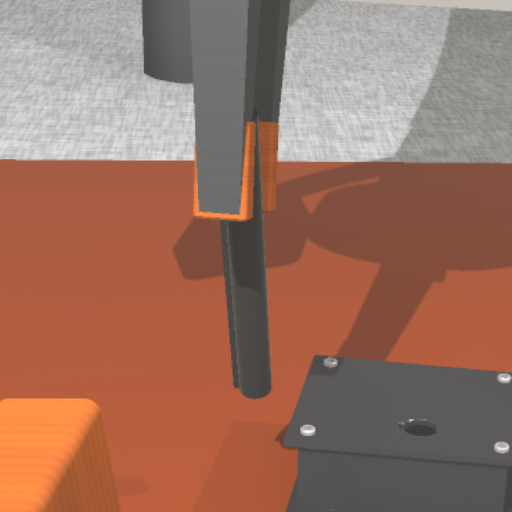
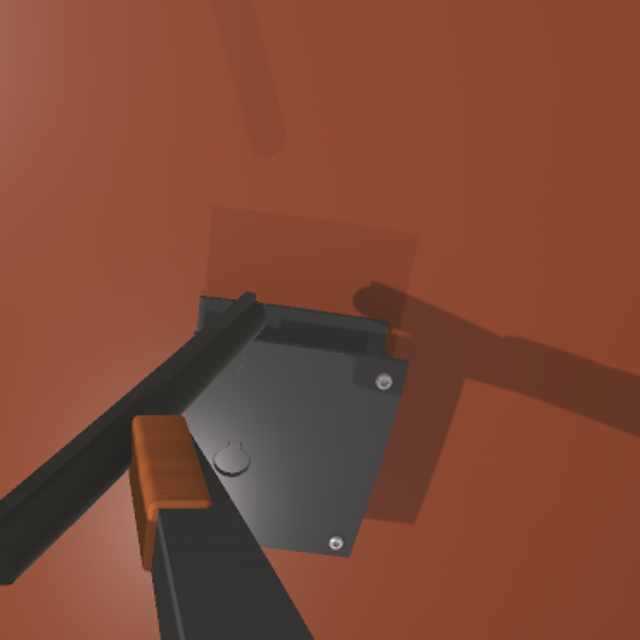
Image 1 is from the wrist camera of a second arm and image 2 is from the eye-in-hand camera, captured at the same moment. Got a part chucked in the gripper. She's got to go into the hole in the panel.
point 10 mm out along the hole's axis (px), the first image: (423, 394)
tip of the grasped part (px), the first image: (255, 387)
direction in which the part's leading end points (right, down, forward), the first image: [-0.11, 0.67, 0.73]
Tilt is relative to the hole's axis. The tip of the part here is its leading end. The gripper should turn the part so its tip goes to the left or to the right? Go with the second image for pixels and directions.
So the tip goes to the left.
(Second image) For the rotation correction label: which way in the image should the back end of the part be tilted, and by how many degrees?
Right, 20°
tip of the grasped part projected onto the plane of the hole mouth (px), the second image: (248, 302)
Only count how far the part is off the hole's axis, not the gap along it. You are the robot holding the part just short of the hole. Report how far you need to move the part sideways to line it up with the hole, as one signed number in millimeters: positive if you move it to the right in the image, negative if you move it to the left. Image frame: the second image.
-3.3 mm
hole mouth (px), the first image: (420, 427)
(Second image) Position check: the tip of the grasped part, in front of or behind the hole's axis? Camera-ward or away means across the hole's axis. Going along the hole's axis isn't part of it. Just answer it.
in front
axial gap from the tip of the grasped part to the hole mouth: 8.7 mm
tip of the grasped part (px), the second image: (248, 316)
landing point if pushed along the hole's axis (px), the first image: (255, 416)
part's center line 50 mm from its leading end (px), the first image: (246, 242)
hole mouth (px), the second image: (231, 462)
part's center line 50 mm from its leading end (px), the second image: (138, 420)
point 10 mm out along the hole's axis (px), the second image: (230, 484)
